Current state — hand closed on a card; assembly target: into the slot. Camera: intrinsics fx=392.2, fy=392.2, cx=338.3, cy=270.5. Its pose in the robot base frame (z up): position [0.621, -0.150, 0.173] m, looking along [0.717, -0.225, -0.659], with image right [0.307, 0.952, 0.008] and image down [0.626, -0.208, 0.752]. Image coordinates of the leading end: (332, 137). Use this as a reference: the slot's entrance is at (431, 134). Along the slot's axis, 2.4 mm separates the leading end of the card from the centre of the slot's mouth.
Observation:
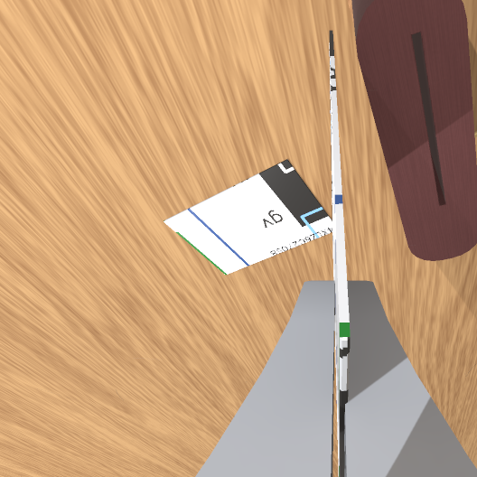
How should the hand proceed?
Turn the card 18 deg anticlockwise, as seen from its back end. Shift the card 28.1 mm to the right and 7.0 mm further from the camera. Then slide it straight in.
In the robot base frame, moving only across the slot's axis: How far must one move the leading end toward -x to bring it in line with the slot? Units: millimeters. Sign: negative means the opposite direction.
-9.4
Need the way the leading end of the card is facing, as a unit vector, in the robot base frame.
[0.03, -0.03, -1.00]
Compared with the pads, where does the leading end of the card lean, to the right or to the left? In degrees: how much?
left, 2 deg
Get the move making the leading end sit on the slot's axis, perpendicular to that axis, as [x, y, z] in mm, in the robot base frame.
[9.4, 27.3, 0.0]
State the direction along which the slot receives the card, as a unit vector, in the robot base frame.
[0.00, 0.00, -1.00]
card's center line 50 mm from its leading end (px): (336, 261)
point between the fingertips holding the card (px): (338, 289)
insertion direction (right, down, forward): [-0.01, -0.75, 0.66]
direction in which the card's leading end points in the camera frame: [-0.03, -0.73, 0.69]
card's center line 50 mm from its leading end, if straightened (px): (331, 268)
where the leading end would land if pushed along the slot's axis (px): (332, 133)
